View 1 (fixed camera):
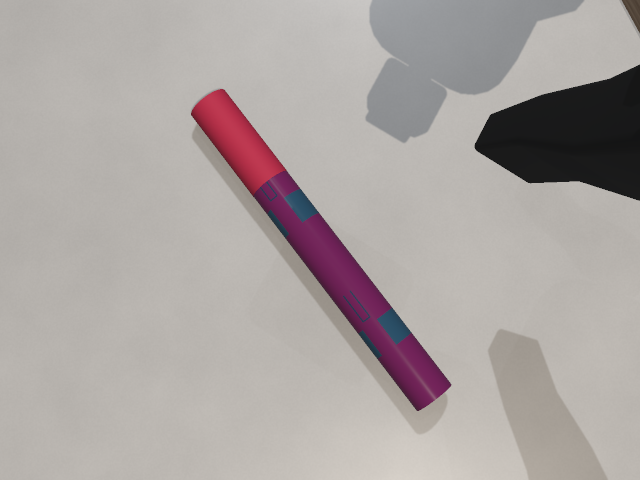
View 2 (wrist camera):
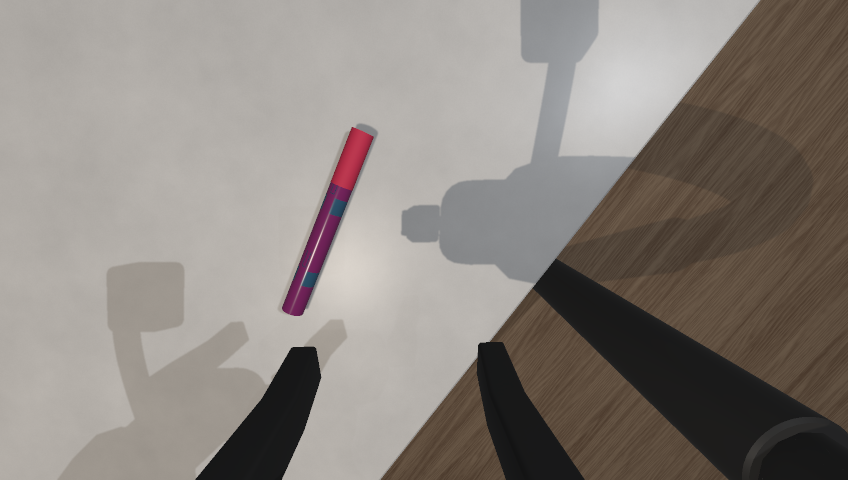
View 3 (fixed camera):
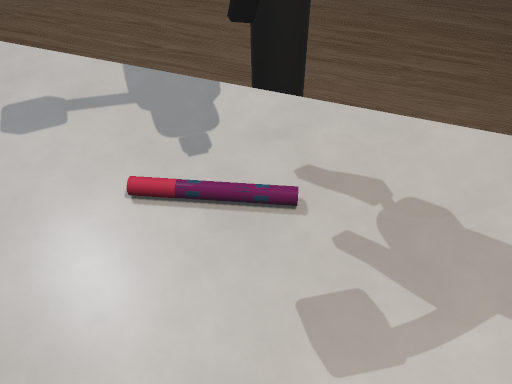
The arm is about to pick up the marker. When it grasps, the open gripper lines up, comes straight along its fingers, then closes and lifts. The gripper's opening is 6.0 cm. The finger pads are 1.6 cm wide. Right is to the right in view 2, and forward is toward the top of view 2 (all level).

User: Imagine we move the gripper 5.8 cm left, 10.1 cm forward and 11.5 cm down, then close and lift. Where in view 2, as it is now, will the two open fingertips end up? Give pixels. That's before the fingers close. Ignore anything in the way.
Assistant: (269, 127) and (362, 125)

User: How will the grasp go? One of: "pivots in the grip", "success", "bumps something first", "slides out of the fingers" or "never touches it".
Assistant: never touches it

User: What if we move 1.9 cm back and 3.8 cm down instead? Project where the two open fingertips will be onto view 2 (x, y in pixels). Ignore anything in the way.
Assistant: (342, 359) and (464, 356)

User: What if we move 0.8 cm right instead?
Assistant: (340, 363) and (499, 359)
